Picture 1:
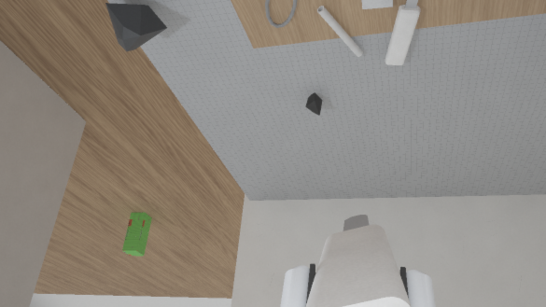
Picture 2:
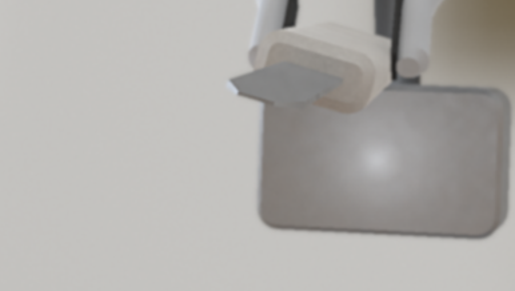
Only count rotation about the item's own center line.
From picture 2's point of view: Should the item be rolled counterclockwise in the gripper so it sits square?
Yes
